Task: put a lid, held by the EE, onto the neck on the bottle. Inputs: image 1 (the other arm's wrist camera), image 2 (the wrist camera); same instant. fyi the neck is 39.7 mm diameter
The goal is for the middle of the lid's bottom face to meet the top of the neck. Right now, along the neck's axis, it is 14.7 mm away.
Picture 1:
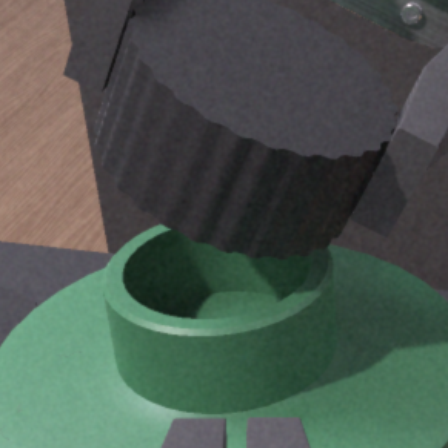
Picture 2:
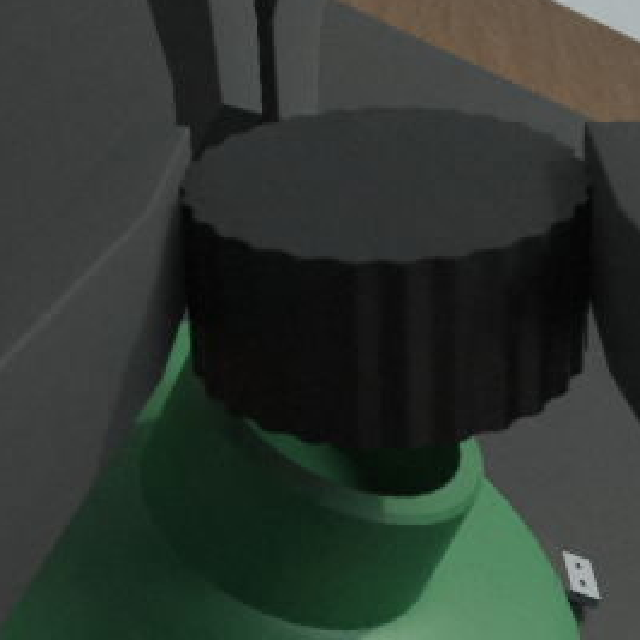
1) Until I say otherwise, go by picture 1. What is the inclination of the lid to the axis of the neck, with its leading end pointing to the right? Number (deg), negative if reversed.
-24
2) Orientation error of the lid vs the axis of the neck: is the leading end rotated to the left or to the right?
Left
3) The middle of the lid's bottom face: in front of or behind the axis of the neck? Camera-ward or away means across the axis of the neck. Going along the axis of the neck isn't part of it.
Behind
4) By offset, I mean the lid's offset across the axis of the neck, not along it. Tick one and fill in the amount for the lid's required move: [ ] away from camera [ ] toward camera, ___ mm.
Toward camera, 7.1 mm
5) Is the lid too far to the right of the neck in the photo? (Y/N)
Y
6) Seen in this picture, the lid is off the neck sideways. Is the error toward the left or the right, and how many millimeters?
Toward the right, 3.0 mm
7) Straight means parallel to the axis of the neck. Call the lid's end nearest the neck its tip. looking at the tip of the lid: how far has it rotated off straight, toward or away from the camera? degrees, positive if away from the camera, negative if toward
+10°
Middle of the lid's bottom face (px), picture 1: x=224, y=167
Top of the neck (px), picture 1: x=217, y=265
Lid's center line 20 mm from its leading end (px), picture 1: x=266, y=68
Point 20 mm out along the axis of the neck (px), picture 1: x=205, y=160
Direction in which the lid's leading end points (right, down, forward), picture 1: [-0.36, 0.67, 0.64]
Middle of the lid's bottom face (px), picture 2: x=389, y=337
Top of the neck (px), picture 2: x=342, y=403
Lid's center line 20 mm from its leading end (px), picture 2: x=387, y=176
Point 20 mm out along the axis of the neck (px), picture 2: x=412, y=271
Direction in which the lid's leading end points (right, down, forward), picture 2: [0.01, 0.95, 0.30]
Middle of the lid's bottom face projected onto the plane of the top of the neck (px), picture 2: x=336, y=438
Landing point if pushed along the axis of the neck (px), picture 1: x=232, y=243
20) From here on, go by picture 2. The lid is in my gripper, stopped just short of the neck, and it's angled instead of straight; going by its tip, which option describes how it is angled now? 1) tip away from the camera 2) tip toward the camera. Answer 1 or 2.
1
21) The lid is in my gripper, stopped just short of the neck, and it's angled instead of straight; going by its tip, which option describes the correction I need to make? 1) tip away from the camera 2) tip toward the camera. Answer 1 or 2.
2
